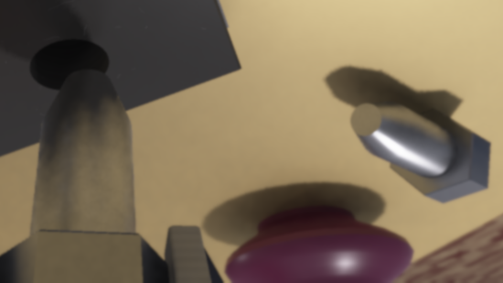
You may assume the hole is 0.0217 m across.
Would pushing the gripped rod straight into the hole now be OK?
No. Tilt the gripped rod's back end 7.7° to the right, pivoting on its tip. Shift the gripped rod 4 mm to the left and 3 mm further from the camera. Then push it straight in.
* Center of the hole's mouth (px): [69, 66]
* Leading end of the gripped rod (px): [88, 84]
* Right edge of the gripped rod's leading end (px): [111, 83]
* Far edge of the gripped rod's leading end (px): [89, 97]
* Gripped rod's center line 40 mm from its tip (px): [82, 245]
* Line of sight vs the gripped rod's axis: 52.6°
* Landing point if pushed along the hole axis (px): [84, 56]
